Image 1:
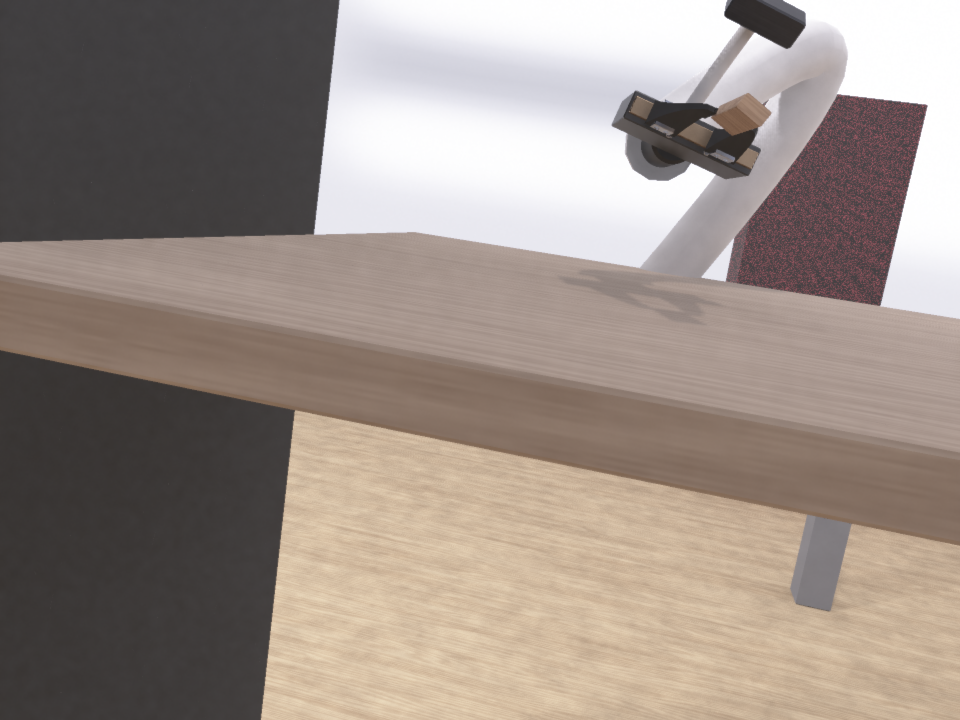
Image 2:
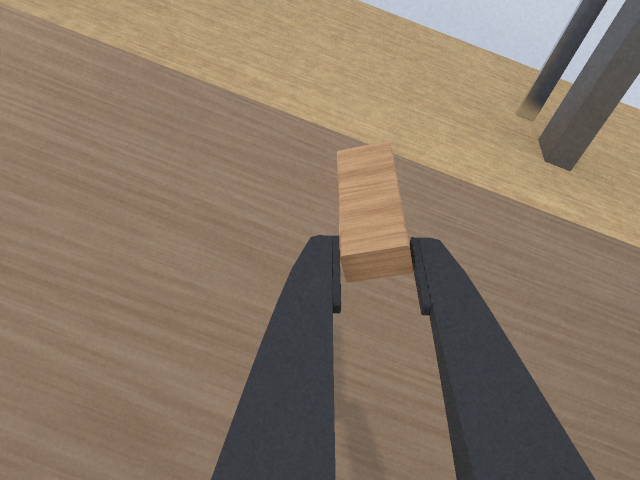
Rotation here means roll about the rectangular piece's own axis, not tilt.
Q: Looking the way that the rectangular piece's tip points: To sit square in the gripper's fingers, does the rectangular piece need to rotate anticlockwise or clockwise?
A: Clockwise

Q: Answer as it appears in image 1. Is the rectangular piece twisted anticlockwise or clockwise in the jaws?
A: Clockwise

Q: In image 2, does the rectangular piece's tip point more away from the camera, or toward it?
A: Away
